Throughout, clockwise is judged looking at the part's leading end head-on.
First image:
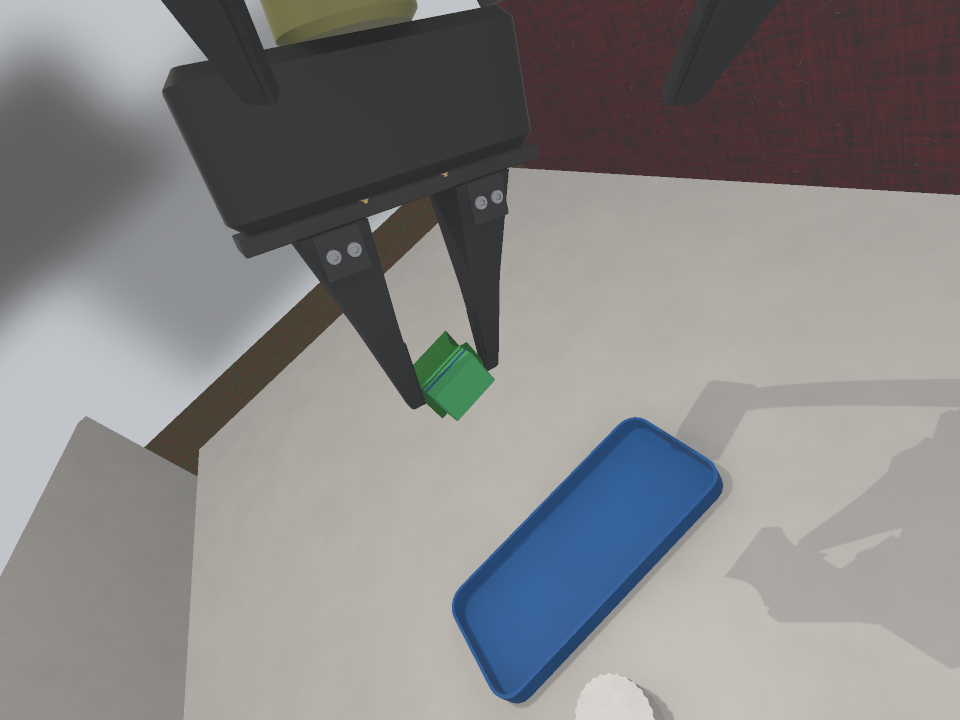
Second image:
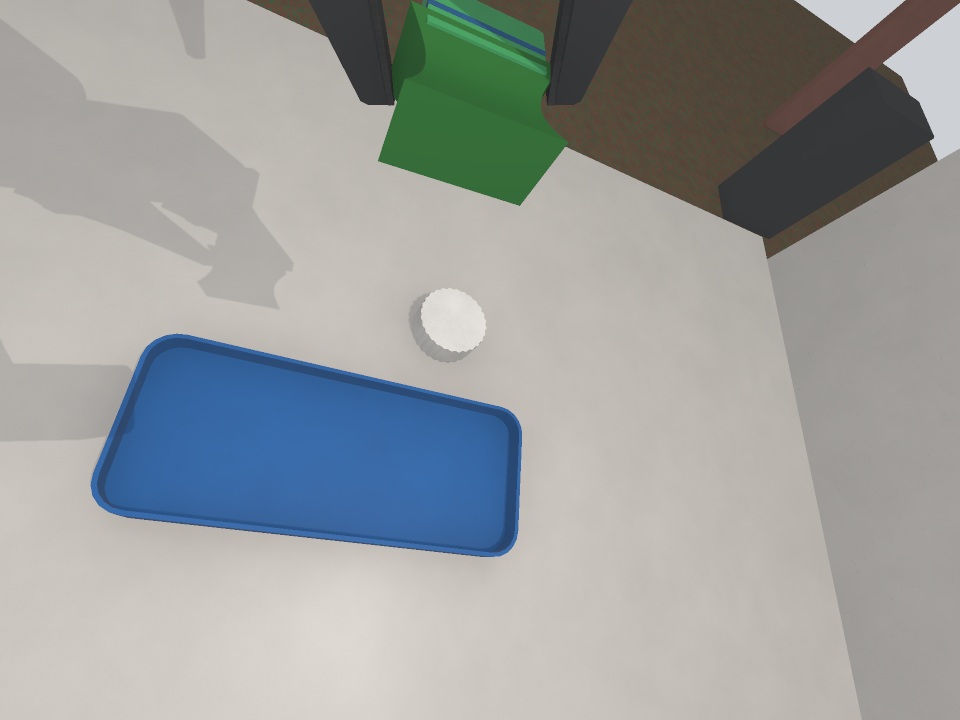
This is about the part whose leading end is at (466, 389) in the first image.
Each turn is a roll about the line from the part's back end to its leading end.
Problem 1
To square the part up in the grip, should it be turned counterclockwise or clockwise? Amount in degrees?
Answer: clockwise, 23°
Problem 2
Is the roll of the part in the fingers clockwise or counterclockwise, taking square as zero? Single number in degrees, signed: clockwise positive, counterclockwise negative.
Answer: -23
